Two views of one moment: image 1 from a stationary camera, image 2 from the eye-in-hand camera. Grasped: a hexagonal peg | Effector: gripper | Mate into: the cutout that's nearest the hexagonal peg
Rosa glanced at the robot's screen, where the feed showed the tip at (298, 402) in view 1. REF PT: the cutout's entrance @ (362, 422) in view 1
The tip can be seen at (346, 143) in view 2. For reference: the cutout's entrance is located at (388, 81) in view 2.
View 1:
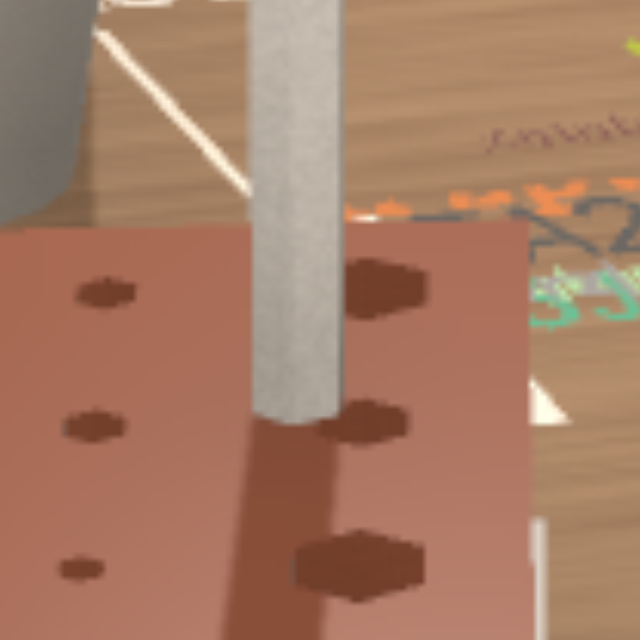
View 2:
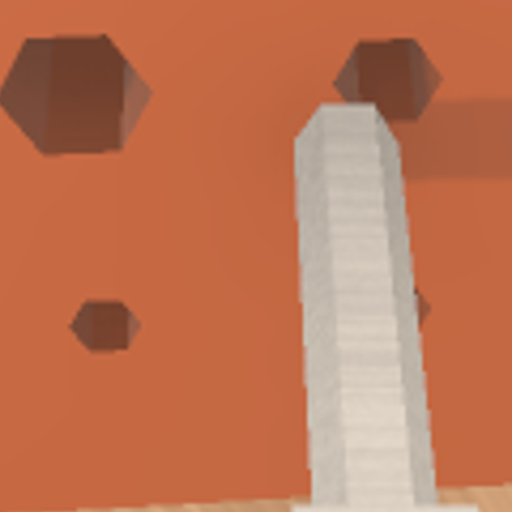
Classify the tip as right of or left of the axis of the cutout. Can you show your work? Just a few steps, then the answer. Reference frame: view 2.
Tip at (346, 143), cutout at (388, 81)
Gap along the axis ≈ 0.1 mm
Pushed straight in, it lands at (346, 142)
Its miss has a component of 47.3 px left
Scale that way ≈ 11.96 px/mm
Offset = 47.3 / 11.96 = 4.0 mm
=> Left

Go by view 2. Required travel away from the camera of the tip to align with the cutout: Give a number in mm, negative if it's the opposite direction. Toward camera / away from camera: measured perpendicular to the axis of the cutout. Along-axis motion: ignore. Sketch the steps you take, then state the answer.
View 2: tip at (346, 143), cutout at (388, 81)
View 1: tip at (298, 402), cutout at (362, 422)
Let g be the gap along the axis, d the offset away from view 2's camera, and s the offset to the right in view 2
s ≈ -4.0 mm
In view 2 it looks 4.8 mm out along the axis: 0.52 g + 0.85 d + 0.02 s = 4.8
In view 1 it looks 1.9 mm out along the axis: 0.88 g - 0.02 d - 0.47 s = 1.9
Solving: g = 0.2 mm, d = 5.6 mm
=> -5.6

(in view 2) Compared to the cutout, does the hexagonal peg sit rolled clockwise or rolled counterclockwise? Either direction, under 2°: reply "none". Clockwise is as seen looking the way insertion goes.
Clockwise

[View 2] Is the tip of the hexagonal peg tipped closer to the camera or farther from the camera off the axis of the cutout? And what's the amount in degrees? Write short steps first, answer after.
If it were straight, the hexagonal peg would be seen about 33° from end-on
It's seen about 33° from end-on
Its tail end leans 33 - 33 = 0°
=> 0°
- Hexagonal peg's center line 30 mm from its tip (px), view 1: (297, 92)
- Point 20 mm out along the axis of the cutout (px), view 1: (363, 217)
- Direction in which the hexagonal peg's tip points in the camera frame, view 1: [0.09, 0.81, 0.58]
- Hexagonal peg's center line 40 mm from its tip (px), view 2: (370, 447)
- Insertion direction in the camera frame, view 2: [-0.10, -0.66, 0.74]
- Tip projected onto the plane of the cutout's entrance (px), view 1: (298, 403)
